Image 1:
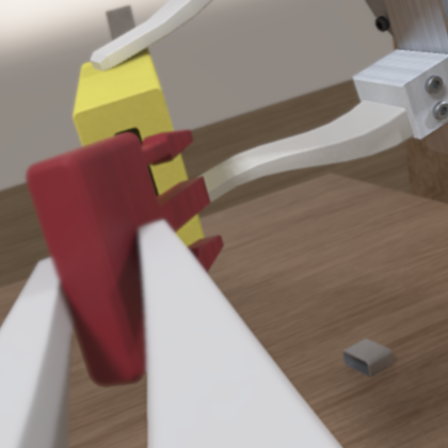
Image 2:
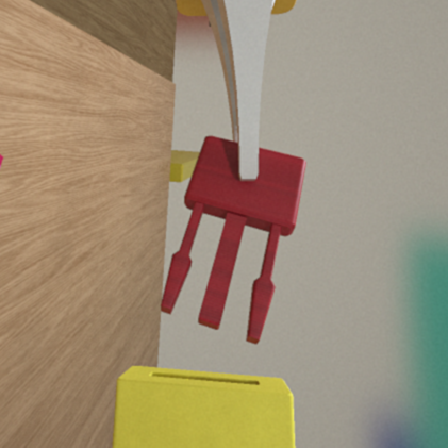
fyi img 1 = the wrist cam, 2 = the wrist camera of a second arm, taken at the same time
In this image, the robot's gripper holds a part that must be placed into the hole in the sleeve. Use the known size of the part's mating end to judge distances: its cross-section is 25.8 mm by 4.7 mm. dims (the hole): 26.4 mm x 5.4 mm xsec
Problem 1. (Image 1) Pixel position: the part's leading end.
[196, 191]
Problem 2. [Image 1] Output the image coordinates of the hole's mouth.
[143, 188]
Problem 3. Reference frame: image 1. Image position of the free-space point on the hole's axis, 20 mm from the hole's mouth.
[149, 227]
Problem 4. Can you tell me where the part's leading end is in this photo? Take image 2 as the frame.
[208, 325]
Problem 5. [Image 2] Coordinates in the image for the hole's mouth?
[203, 378]
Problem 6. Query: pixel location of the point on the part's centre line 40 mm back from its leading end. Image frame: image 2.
[245, 183]
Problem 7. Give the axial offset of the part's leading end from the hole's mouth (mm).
12.8 mm
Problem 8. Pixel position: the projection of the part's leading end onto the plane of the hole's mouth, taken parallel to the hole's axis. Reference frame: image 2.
[207, 387]
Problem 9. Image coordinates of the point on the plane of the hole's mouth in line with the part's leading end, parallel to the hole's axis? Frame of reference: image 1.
[188, 169]
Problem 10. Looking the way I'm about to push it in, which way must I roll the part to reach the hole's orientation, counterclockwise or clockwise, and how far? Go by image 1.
Clockwise, 2°.
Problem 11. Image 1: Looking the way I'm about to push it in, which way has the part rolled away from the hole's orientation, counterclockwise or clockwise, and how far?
Counterclockwise, 2°.
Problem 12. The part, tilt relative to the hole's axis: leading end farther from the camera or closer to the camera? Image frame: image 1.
Farther
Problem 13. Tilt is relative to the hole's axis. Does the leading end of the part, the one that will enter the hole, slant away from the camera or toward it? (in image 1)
away
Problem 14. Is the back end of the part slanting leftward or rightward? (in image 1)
It slants leftward.
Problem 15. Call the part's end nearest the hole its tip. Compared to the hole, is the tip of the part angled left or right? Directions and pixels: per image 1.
Right.
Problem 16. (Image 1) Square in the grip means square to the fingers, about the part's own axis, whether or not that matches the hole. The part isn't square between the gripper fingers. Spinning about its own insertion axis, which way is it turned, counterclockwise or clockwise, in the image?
clockwise
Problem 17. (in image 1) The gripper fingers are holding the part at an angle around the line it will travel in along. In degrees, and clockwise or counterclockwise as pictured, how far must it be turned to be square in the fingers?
3 degrees, counterclockwise
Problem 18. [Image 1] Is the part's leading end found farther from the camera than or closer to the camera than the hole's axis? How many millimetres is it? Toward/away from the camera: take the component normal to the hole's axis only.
Closer, 1.9 mm
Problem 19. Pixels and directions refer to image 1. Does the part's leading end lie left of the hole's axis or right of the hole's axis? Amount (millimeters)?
Right, 9.9 mm
